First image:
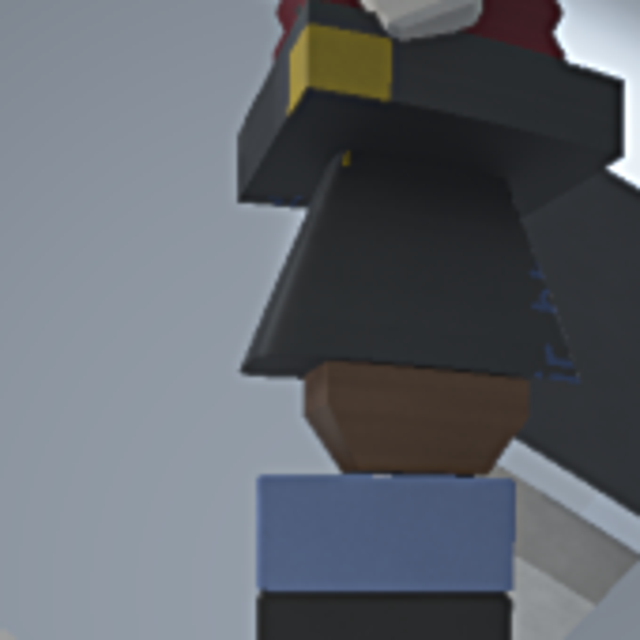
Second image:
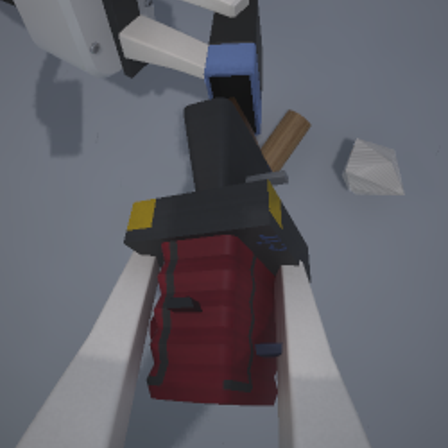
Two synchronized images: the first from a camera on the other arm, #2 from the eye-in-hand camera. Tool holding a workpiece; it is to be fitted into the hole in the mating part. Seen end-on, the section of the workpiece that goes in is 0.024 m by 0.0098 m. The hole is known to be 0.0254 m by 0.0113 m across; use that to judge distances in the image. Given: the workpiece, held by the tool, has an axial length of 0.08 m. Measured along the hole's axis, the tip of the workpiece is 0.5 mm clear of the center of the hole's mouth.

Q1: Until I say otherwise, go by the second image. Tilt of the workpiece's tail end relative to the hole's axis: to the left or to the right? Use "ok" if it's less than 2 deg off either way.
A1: ok
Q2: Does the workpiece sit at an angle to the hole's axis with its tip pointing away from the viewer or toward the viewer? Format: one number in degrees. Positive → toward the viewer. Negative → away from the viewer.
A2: 0
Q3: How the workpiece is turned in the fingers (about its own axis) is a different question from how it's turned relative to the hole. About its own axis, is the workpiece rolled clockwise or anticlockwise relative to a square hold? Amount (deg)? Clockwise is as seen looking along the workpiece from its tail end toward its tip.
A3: Anticlockwise, 25 deg
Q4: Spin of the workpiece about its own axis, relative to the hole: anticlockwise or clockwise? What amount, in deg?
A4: Anticlockwise, 15 deg
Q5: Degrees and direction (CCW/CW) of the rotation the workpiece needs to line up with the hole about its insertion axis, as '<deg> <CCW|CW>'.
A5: 15 CW
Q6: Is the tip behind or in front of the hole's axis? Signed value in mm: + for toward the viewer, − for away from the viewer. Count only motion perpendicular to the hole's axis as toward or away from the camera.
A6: -4
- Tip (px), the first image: (414, 474)
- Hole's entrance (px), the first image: (382, 477)
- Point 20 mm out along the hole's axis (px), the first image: (385, 306)
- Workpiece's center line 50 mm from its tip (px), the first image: (418, 82)
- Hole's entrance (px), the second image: (234, 106)
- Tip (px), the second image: (233, 116)
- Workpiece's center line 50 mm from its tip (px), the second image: (225, 277)
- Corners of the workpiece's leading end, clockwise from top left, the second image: (213, 102), (234, 96), (252, 129), (233, 133)
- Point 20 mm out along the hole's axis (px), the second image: (229, 162)
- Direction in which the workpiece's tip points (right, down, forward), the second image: [0.05, -0.86, 0.50]
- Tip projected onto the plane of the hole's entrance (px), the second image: (233, 114)
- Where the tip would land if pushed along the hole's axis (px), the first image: (414, 478)
